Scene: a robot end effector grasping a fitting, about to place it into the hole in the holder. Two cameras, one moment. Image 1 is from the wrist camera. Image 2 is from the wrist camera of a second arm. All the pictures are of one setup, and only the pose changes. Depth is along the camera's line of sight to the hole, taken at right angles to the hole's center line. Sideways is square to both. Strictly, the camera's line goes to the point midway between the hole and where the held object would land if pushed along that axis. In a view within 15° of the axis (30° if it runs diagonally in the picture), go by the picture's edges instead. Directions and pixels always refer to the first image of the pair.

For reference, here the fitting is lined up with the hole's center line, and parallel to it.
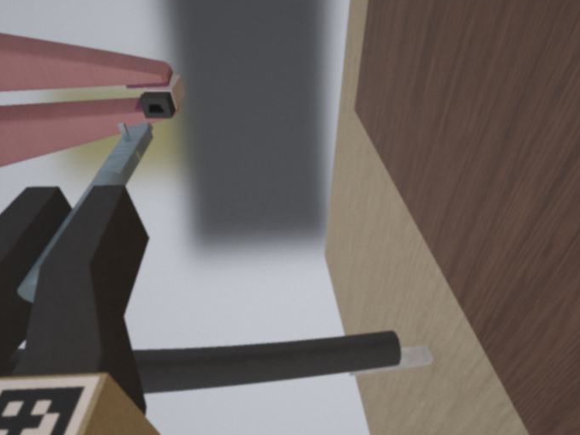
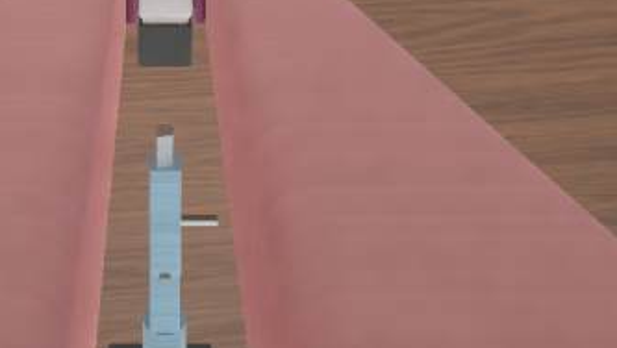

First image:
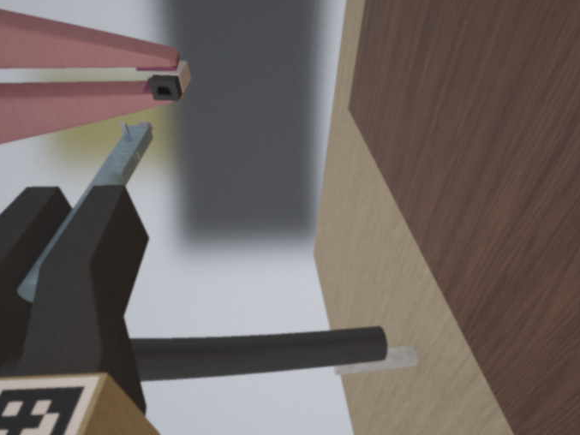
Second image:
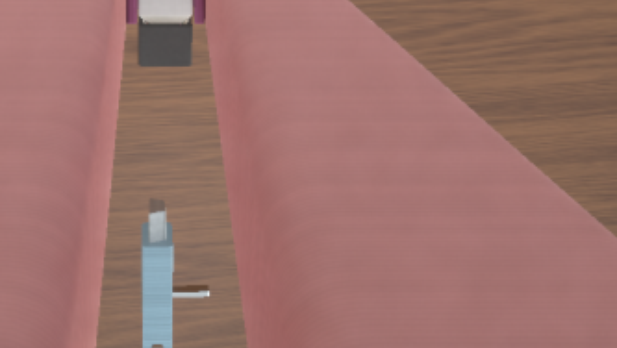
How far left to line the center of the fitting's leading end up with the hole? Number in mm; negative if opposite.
1
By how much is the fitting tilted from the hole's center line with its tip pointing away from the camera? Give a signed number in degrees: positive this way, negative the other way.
0
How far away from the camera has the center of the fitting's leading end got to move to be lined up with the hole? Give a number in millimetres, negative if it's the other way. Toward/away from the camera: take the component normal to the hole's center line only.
-1
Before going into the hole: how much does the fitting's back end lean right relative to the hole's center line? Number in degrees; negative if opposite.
0

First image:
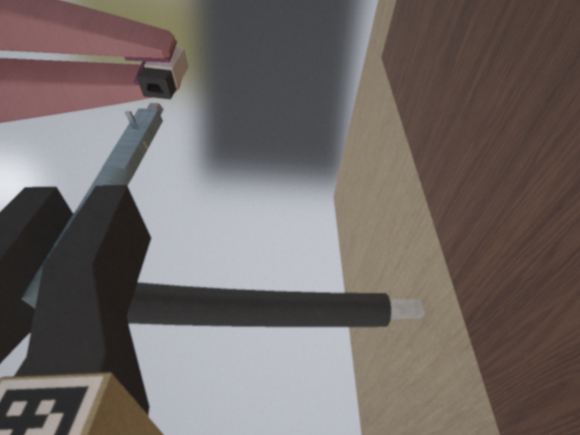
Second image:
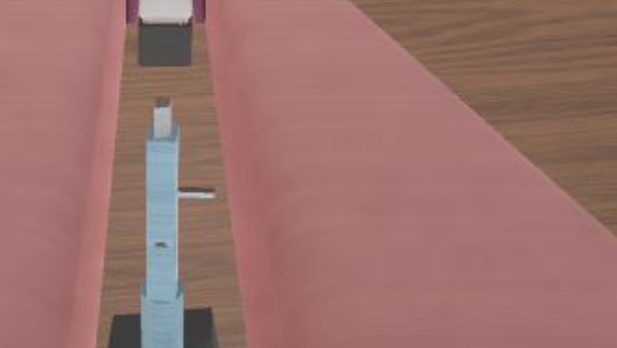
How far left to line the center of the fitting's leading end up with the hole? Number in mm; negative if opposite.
3
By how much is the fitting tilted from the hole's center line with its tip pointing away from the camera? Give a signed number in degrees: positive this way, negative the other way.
0
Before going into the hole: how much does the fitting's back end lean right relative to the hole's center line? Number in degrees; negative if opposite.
0

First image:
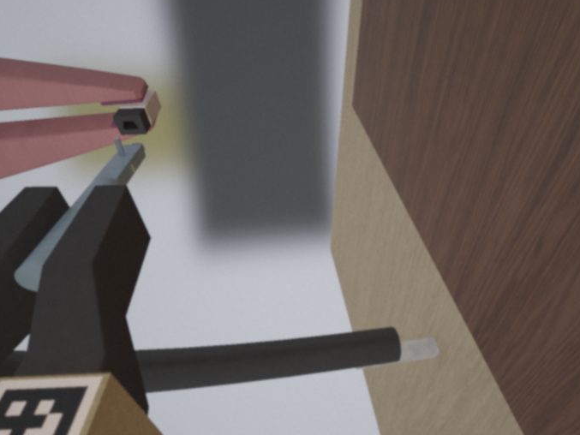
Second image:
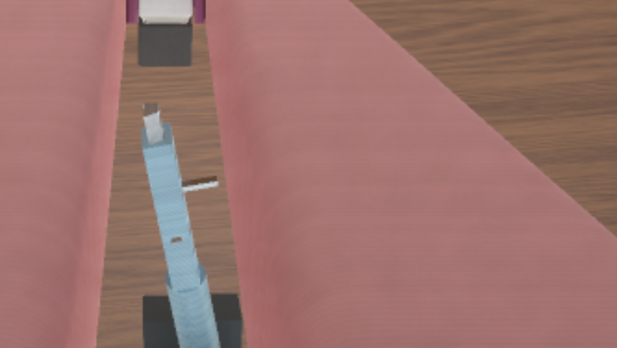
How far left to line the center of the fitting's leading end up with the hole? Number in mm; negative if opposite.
6
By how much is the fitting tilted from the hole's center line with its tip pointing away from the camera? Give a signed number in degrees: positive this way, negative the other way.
11
